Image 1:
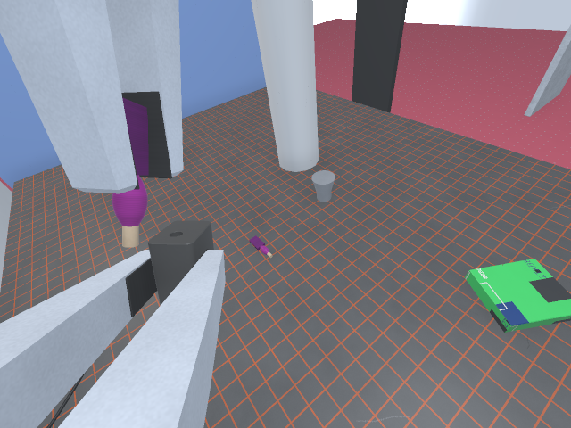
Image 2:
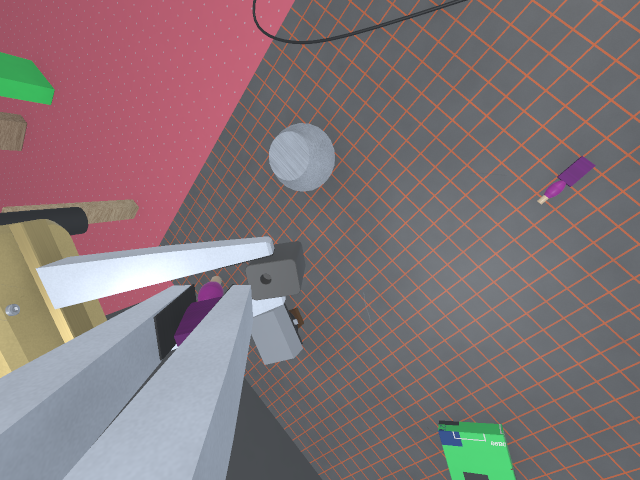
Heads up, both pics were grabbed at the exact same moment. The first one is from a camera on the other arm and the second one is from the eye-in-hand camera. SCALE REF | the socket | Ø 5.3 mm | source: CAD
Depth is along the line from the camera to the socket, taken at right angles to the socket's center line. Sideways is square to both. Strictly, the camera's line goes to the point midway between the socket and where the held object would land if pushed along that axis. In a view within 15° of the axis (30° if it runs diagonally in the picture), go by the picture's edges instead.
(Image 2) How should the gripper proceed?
Swing the held part's tail end 11° left and 3° up in the image, pivoting on its tip. Shift the held part 21.4 mm right and 1.2 mm down in the image. Then guide it straight in.
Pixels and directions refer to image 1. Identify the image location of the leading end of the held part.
(130, 245)
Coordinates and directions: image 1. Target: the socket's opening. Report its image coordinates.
(176, 233)
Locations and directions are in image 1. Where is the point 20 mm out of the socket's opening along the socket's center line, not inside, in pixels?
(168, 185)
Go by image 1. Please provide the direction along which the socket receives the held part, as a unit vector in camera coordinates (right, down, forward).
[0.01, 0.94, 0.33]
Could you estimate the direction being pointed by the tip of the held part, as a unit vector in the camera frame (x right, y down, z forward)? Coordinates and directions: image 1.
[-0.09, 0.98, 0.16]
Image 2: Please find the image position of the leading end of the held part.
(216, 280)
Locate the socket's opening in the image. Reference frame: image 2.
(265, 279)
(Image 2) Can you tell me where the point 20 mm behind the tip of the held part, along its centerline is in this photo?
(208, 301)
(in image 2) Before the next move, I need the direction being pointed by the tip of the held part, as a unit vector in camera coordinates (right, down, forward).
[-0.18, -0.27, 0.94]
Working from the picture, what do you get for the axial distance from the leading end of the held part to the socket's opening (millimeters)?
5.0
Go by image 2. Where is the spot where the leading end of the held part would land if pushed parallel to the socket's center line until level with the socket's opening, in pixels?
(220, 276)
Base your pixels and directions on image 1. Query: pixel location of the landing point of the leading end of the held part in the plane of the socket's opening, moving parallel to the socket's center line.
(133, 259)
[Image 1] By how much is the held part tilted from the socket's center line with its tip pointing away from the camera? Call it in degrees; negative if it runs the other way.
-6
